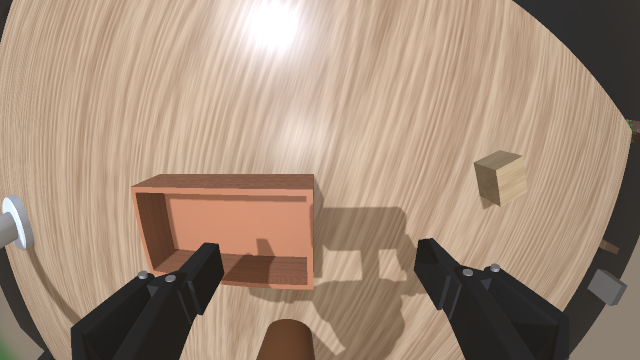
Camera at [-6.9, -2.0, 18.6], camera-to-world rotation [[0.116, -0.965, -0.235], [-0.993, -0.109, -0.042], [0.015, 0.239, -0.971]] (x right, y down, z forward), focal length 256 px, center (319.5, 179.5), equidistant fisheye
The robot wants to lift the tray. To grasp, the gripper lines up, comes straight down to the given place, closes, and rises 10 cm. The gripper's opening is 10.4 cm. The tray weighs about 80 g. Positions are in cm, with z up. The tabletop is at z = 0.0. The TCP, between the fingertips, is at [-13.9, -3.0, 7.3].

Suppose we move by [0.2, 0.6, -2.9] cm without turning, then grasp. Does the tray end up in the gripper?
No.

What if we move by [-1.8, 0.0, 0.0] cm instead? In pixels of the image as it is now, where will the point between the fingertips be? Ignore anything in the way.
[315, 288]

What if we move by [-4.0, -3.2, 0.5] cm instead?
[364, 325]

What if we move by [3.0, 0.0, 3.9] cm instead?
[330, 246]
